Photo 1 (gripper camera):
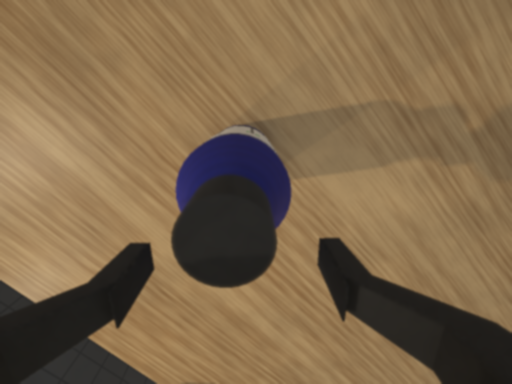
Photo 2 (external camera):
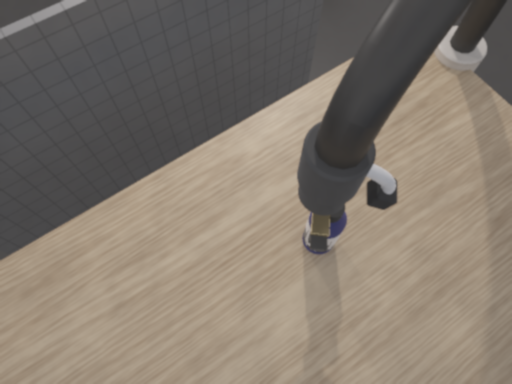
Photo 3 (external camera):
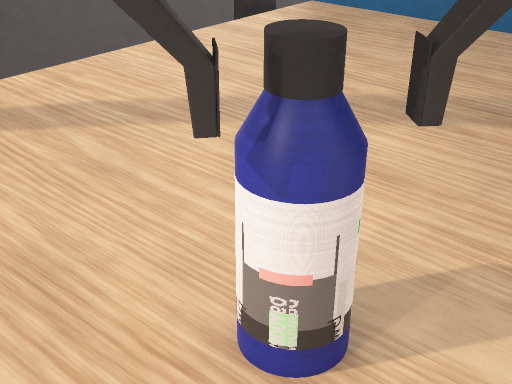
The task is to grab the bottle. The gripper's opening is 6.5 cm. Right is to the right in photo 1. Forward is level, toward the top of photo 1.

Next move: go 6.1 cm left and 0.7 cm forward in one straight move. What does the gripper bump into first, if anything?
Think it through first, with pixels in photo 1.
Path of the gripper's tip: (235, 253) to (74, 238)
Height above the table: 10.8 cm to 10.8 cm
After 2.2 cm, a finger hits the bottle at (262, 233).
Answer: The bottle
